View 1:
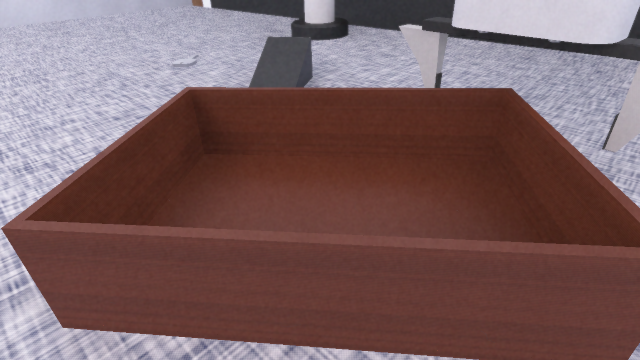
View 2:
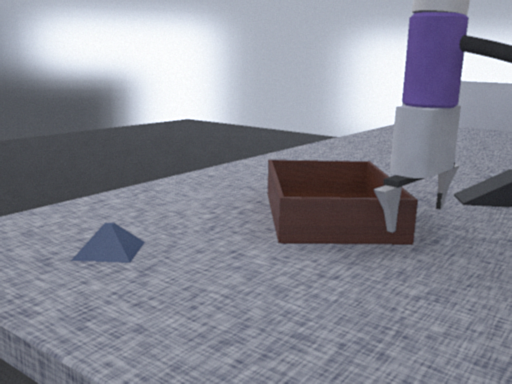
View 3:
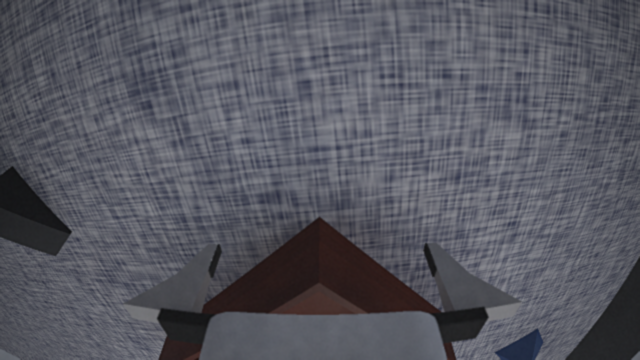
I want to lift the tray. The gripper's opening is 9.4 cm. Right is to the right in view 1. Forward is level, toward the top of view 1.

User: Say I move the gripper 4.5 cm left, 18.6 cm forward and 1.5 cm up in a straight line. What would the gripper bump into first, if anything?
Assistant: Nothing
